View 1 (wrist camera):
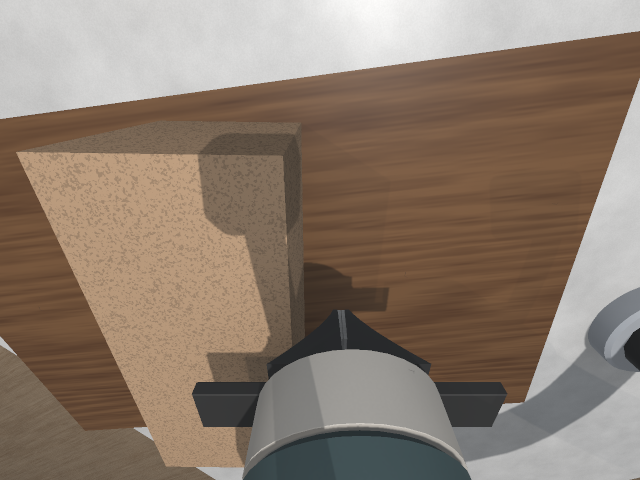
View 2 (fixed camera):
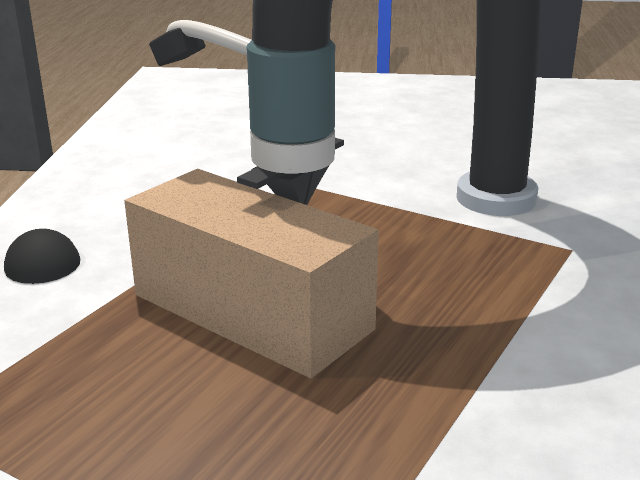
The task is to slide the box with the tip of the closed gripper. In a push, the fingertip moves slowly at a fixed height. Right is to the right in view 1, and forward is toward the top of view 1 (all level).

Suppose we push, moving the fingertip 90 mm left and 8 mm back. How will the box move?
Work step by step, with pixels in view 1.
The push goes from (340, 320) to (186, 330).
In view 1, it goes mostly left.
The center of mass is at (231, 300). Projected to the push's height, it's at (220, 327).
The push's line passes through the center of mass.
Pushing left, through the center of mass, slides it with almost no turn.
Answer: It slides along with almost no turn.

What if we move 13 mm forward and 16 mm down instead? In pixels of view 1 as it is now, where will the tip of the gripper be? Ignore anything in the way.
(339, 284)

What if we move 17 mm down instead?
(339, 301)

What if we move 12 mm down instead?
(339, 306)

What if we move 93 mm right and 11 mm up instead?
(515, 336)

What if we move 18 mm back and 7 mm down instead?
(338, 334)

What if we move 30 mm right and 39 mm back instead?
(386, 367)

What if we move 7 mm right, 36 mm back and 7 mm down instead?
(348, 354)

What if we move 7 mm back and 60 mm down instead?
(335, 270)
